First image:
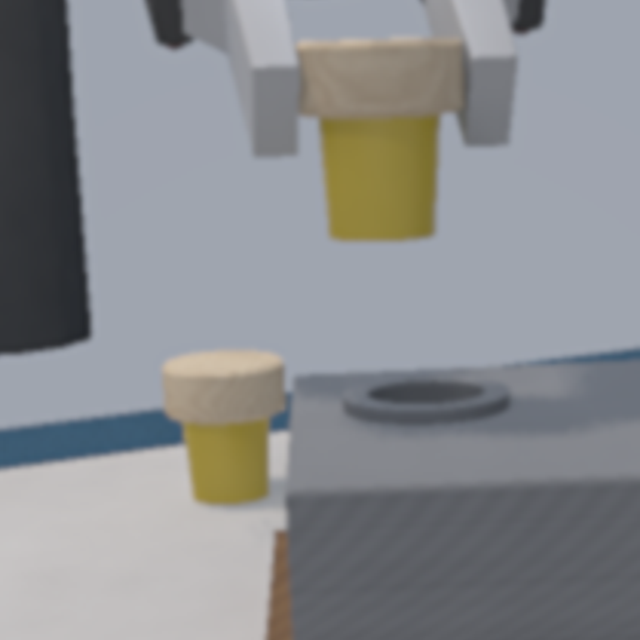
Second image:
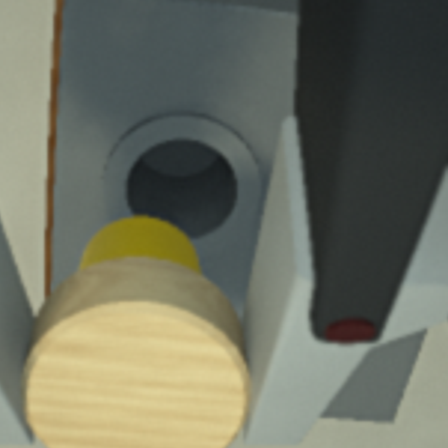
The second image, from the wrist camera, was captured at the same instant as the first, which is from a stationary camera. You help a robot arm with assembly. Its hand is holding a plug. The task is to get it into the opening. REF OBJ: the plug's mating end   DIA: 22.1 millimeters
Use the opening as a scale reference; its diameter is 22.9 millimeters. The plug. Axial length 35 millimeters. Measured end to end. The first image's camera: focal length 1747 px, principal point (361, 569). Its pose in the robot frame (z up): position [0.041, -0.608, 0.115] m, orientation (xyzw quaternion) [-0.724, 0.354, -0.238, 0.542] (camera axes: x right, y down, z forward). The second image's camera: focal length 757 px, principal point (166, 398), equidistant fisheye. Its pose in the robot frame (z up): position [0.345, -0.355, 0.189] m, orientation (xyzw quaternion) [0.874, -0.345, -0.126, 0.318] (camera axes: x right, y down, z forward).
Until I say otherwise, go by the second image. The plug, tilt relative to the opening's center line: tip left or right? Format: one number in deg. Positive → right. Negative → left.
-0.6

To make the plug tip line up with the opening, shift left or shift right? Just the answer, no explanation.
right

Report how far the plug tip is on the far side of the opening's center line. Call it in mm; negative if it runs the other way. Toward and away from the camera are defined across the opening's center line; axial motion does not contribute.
1
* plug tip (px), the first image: (382, 236)
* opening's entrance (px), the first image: (426, 392)
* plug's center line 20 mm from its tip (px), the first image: (379, 126)
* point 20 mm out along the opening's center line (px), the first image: (423, 288)
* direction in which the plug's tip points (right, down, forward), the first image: [0.03, 0.95, 0.30]
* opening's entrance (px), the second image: (181, 191)
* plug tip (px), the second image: (140, 269)
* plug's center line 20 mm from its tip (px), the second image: (137, 338)
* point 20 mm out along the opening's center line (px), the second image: (183, 237)
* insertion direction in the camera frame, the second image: [0.00, -0.64, 0.77]
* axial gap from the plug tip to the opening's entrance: 30 mm
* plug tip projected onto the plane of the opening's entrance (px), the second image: (144, 194)
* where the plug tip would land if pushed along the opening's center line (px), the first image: (387, 395)
